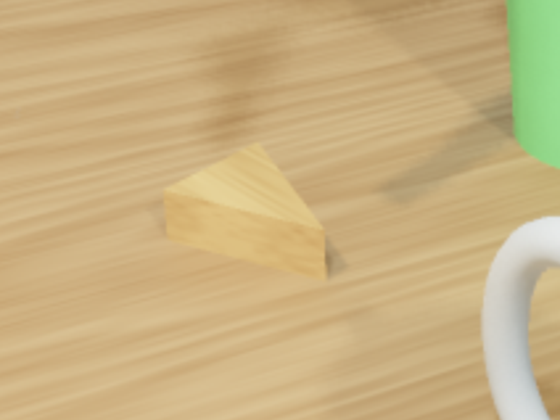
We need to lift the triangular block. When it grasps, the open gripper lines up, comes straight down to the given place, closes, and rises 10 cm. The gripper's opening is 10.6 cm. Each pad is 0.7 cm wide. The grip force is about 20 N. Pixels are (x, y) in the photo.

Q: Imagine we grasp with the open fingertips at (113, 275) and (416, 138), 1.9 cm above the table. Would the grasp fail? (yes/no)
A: yes
